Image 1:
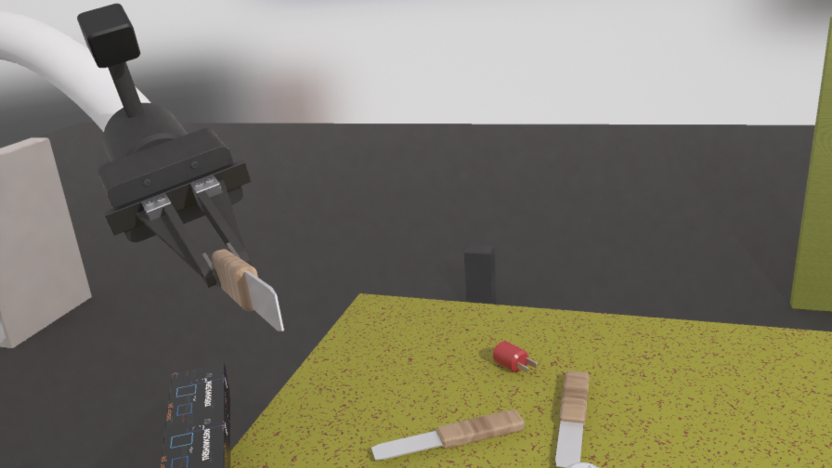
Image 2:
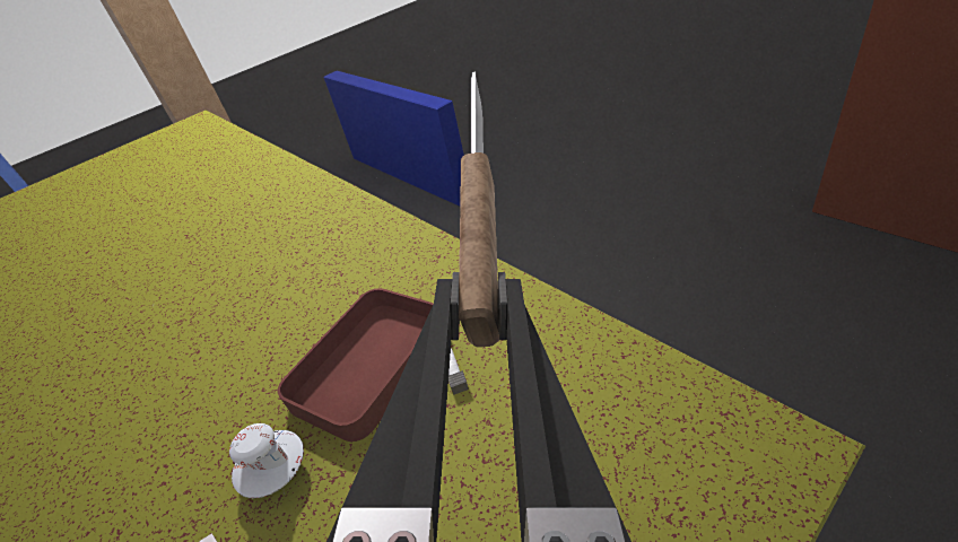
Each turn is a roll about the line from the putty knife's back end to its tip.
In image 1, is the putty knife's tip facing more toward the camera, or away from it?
Toward

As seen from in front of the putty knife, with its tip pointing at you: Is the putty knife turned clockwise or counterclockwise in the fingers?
Clockwise

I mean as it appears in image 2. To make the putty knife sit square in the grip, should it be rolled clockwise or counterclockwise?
Clockwise
